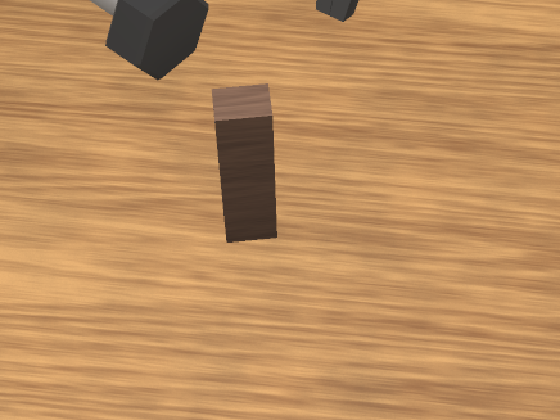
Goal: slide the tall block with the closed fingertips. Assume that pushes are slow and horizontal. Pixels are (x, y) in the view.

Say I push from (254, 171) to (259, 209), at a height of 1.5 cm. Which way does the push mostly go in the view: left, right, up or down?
down

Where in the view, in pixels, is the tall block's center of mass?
(246, 167)

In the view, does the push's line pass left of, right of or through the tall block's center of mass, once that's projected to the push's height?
Right of it

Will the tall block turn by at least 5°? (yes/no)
yes
